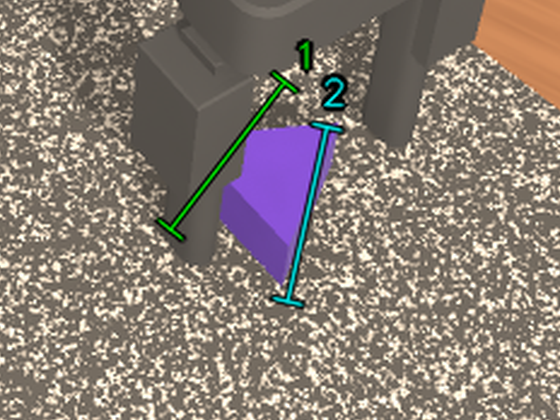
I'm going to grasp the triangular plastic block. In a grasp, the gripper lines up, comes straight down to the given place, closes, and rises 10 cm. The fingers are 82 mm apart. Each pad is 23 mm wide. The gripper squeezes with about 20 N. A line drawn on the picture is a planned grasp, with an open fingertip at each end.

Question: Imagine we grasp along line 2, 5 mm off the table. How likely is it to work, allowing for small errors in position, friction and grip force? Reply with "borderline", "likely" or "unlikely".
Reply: likely
